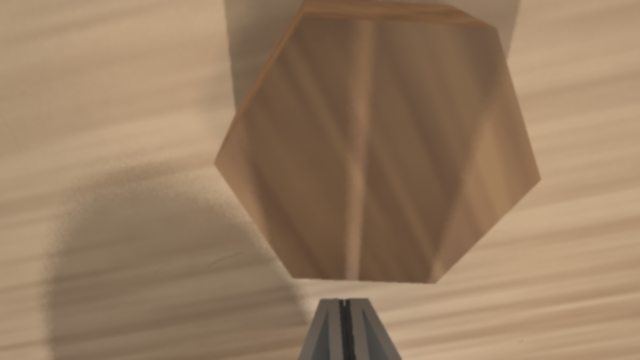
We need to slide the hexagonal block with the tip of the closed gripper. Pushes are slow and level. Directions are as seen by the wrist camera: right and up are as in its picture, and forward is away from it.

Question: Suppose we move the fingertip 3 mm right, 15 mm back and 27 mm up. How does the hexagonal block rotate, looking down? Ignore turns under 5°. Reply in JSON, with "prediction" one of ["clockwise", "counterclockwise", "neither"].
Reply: {"prediction": "neither"}
